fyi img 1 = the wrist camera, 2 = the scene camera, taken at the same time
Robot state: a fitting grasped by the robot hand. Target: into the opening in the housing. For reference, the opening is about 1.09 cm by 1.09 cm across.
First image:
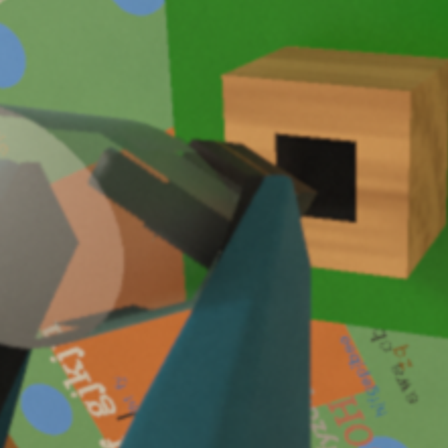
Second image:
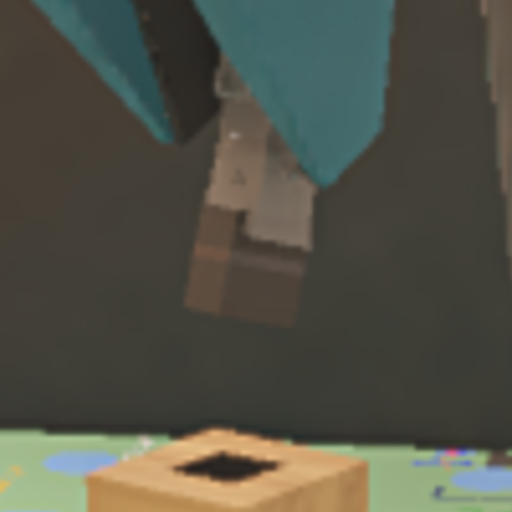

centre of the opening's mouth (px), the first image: [315, 178]
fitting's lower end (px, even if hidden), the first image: [258, 206]
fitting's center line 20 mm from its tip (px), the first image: [175, 212]
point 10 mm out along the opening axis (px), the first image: [286, 202]
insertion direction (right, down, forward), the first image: [0.24, -0.36, 0.90]
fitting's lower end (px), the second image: [237, 317]
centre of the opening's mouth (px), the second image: [227, 467]
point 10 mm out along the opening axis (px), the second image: [226, 388]
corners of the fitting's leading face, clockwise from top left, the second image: [186, 307], [256, 319], [289, 327], [219, 315]
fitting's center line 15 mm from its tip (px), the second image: [260, 196]
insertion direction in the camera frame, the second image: [0.00, 0.97, 0.22]
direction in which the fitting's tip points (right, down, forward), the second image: [-0.18, 0.98, -0.01]
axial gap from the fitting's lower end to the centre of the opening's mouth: 18 mm
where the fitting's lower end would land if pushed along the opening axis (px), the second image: [240, 463]
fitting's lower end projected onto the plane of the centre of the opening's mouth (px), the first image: [316, 161]
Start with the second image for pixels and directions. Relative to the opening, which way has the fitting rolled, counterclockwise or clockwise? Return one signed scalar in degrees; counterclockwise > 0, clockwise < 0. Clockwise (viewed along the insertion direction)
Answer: -26
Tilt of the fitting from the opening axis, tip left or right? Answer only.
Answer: left
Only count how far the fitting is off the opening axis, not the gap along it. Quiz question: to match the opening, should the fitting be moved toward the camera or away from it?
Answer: Toward it
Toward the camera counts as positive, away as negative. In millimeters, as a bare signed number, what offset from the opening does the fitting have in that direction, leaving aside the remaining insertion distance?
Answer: -2
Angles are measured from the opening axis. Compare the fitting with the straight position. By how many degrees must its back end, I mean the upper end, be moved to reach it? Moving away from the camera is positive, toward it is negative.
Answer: -13°
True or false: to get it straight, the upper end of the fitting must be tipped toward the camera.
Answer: True
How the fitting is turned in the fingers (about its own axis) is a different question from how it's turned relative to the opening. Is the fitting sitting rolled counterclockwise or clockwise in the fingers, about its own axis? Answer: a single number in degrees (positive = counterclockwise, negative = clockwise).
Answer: -29
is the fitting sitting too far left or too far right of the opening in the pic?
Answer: too far right
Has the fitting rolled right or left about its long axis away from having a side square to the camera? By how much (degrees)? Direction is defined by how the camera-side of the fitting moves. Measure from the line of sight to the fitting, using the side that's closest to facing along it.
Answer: Unclear from this view: probably between 2° right and 31° right. I'd look again from closer, or from another side.
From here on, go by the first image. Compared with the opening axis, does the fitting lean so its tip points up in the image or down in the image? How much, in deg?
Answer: 17° down
